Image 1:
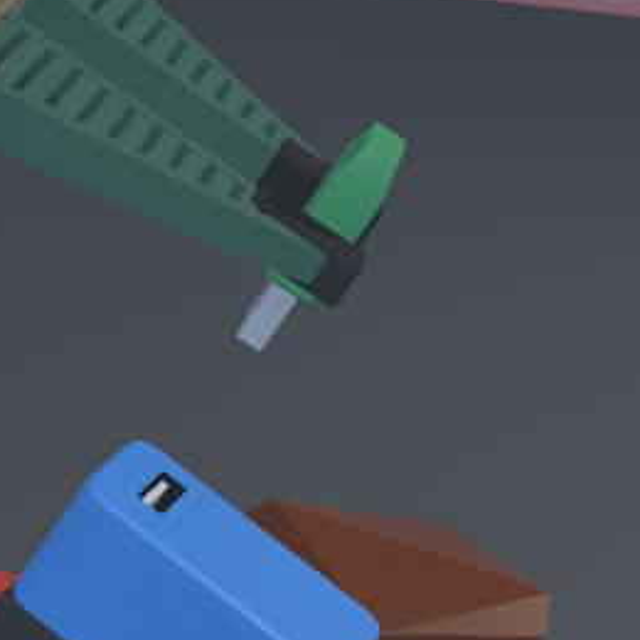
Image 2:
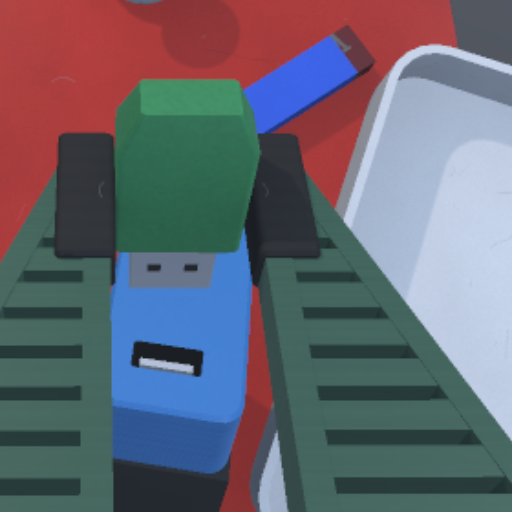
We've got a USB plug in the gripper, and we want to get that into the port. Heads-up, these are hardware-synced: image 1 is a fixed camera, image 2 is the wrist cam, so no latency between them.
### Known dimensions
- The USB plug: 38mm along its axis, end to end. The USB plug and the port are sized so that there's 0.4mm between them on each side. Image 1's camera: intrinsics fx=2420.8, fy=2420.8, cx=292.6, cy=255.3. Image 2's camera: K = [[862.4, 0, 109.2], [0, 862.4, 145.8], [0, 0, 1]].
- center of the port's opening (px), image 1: (162, 492)
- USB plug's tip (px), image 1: (254, 331)
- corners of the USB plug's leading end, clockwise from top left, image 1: (248, 309), (271, 325), (259, 353), (235, 337)
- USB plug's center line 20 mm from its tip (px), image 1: (322, 234)
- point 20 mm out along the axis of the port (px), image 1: (227, 401)
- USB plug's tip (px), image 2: (168, 275)
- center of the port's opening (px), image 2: (167, 358)
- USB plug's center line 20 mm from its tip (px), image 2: (178, 193)
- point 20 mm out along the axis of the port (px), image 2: (175, 300)
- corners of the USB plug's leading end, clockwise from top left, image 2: (128, 263), (207, 263), (210, 288), (129, 288)
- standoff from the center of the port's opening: 3.18 cm
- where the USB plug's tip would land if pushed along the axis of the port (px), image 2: (156, 372)
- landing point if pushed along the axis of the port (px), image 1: (150, 477)
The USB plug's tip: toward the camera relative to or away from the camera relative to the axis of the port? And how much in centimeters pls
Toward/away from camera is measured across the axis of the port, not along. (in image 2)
toward, 0.31 cm
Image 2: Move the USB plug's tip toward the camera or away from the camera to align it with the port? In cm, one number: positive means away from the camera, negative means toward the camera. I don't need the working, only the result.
0.31
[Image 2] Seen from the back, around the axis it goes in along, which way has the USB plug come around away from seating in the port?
Counterclockwise
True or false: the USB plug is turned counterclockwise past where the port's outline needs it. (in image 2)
True
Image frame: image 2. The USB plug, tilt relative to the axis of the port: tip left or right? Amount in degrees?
0°
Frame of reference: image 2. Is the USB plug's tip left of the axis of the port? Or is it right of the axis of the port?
left
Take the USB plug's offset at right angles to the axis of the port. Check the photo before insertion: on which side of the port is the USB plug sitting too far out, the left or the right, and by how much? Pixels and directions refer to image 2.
The left, 1.5 mm
